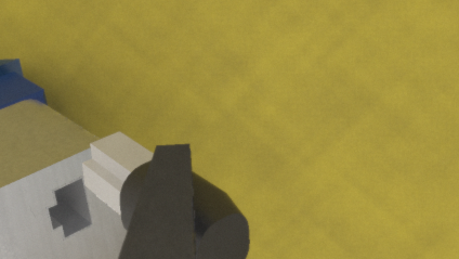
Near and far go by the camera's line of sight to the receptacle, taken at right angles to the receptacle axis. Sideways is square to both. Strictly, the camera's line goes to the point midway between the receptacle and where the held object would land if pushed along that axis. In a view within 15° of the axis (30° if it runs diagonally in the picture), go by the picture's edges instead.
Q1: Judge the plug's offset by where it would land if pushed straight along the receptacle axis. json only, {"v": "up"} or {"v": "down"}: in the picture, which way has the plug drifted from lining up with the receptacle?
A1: {"v": "up"}

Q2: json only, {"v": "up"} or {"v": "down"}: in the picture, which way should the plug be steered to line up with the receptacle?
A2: {"v": "down"}

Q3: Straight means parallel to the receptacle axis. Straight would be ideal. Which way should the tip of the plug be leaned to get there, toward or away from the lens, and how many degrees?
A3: Away from the lens, 4°

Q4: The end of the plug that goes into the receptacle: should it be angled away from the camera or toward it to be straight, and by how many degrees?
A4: Away from the camera, 4°

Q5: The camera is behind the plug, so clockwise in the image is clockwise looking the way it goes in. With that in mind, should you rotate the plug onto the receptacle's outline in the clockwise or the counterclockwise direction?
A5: Rotate it in the counterclockwise direction.

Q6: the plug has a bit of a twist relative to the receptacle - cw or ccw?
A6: cw

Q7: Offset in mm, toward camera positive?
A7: 14.8 mm

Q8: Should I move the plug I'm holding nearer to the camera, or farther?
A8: I should move it farther.

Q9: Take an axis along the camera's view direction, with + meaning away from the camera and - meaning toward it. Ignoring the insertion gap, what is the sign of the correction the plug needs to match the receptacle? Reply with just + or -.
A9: +
